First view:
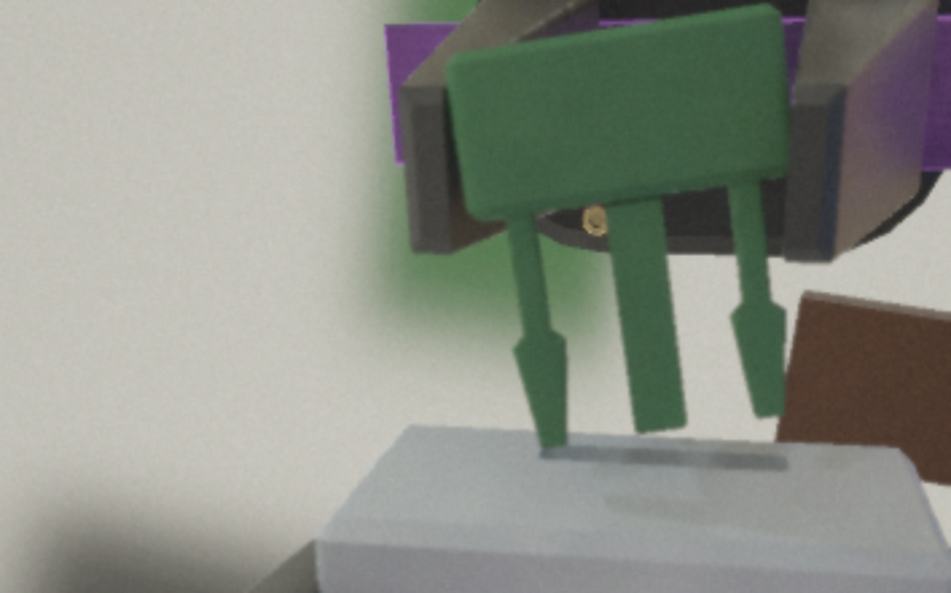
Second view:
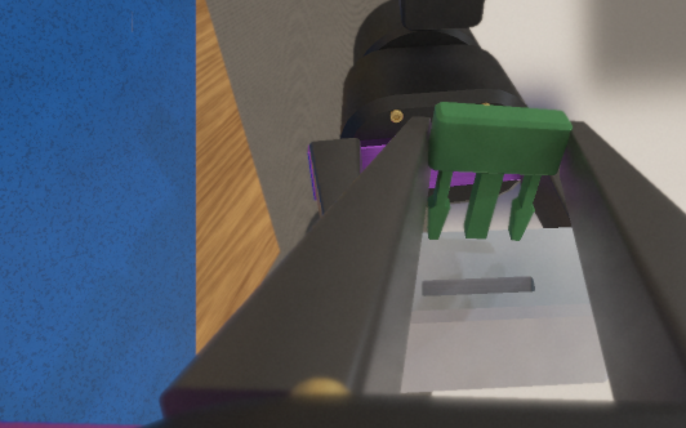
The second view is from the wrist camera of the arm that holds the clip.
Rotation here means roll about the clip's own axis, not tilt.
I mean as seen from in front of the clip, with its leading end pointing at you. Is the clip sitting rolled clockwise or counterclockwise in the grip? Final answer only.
clockwise
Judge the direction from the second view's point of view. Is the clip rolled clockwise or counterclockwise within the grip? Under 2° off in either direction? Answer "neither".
counterclockwise
